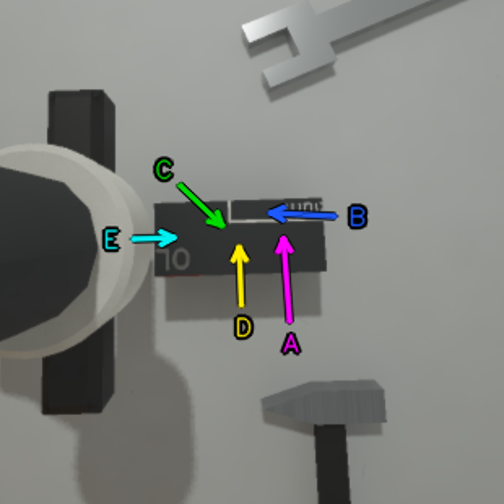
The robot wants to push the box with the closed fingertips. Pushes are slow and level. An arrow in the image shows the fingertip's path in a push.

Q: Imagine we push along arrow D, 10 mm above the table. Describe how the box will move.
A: It slides along with almost no turn.

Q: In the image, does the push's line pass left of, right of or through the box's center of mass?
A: Through it

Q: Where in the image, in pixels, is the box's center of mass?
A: (237, 236)
